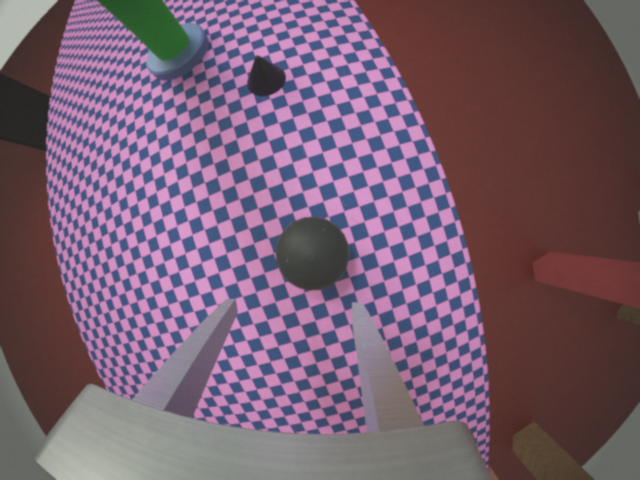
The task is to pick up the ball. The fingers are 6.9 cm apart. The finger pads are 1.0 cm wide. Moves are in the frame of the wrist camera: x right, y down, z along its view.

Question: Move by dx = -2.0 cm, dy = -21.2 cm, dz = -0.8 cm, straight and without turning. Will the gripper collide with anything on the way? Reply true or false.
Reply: false
